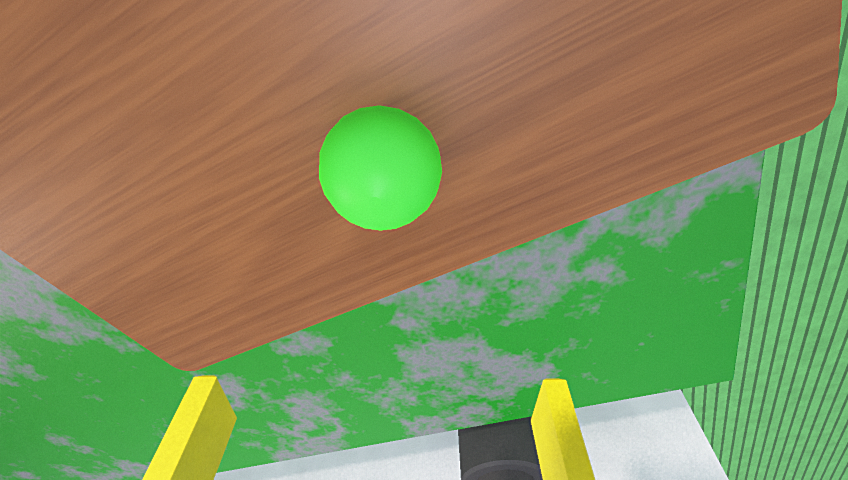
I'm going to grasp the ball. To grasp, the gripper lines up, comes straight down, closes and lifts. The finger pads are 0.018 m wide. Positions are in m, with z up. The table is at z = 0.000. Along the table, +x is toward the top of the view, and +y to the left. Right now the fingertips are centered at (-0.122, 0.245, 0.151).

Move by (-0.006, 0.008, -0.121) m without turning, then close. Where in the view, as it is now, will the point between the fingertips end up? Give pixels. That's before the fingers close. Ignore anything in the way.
(387, 175)

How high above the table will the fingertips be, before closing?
0.031 m

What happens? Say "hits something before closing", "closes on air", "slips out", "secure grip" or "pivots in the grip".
secure grip
